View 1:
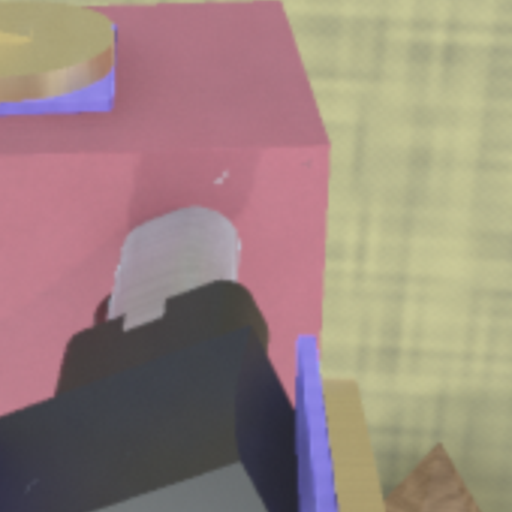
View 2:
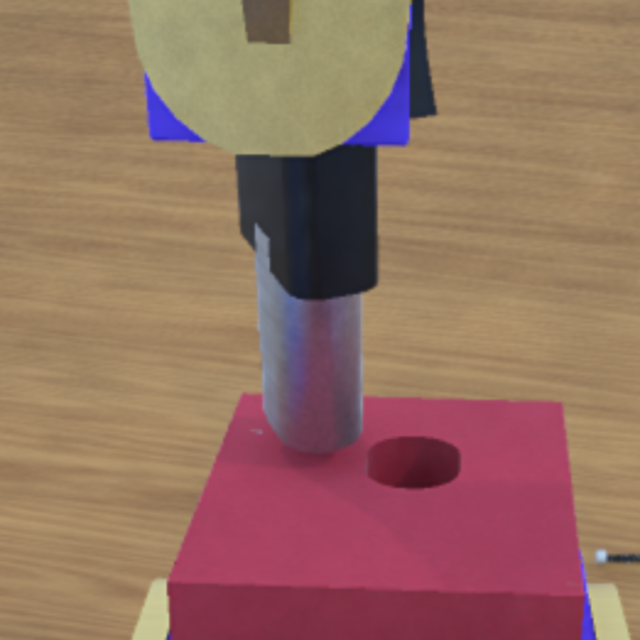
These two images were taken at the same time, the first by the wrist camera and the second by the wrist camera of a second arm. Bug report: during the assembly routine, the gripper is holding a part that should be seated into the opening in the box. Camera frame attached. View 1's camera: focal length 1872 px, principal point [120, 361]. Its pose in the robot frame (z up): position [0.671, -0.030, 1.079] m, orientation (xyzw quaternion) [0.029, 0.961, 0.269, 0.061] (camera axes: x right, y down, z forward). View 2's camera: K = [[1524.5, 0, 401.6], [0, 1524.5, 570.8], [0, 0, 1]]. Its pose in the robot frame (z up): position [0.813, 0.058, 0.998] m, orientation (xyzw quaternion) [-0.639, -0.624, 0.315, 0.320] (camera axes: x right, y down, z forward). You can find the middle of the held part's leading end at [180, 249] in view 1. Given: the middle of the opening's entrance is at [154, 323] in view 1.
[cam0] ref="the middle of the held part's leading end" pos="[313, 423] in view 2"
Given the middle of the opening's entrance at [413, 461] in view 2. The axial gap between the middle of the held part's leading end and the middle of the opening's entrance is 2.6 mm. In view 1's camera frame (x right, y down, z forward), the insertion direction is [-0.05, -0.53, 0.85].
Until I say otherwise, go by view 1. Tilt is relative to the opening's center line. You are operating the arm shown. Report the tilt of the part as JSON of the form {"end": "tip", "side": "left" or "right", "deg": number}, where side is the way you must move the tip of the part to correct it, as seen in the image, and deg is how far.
{"end": "tip", "side": "left", "deg": 9}
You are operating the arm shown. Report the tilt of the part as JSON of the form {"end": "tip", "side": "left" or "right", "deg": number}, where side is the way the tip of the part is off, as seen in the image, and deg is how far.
{"end": "tip", "side": "right", "deg": 9}
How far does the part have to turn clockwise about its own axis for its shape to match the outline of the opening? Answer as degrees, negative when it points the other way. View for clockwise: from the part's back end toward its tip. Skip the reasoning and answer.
+25
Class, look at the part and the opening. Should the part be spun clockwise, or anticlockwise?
clockwise
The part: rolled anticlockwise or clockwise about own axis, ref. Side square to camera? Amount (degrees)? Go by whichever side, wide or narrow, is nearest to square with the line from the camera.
33 degrees anticlockwise
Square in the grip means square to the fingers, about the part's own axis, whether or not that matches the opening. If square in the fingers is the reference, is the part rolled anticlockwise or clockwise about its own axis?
anticlockwise
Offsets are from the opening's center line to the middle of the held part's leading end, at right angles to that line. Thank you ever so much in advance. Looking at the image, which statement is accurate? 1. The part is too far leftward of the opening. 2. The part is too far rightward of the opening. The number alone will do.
2
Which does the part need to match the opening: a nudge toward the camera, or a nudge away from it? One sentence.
It needs a nudge away from the camera.
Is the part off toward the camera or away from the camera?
toward the camera
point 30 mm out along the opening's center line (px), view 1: [177, 504]
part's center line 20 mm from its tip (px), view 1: [163, 360]
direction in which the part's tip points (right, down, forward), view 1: [0.10, -0.52, 0.85]
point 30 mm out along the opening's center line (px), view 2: [417, 137]
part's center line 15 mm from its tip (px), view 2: [308, 277]
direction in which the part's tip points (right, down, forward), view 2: [0.00, 0.80, 0.60]
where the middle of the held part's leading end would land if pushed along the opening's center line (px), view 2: [314, 448]
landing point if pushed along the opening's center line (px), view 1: [178, 236]
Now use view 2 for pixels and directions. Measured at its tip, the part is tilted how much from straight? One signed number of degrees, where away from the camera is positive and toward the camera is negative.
+9°
